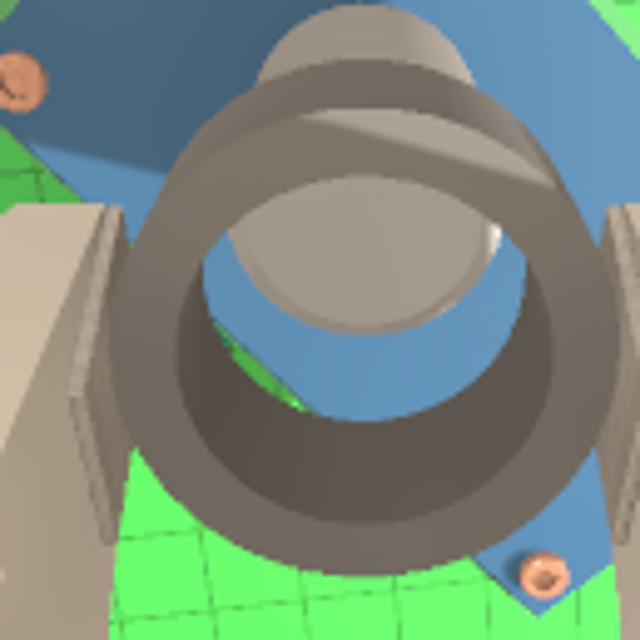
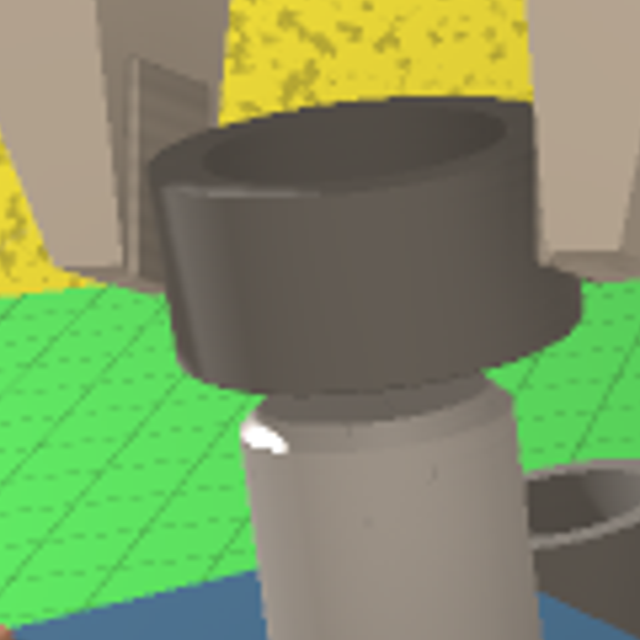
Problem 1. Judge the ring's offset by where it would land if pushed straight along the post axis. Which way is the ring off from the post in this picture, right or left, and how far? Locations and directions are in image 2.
Right, 1.4 mm
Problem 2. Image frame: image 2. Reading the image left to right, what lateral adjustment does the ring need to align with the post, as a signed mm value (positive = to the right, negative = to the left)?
-1.4 mm
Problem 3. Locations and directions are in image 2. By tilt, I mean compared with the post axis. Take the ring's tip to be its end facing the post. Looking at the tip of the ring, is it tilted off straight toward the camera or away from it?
Away
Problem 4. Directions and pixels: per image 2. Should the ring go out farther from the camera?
No
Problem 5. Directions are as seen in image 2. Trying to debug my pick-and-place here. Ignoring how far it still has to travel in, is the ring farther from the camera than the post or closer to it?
Farther
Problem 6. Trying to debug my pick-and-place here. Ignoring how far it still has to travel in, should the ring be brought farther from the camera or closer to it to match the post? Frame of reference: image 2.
Closer
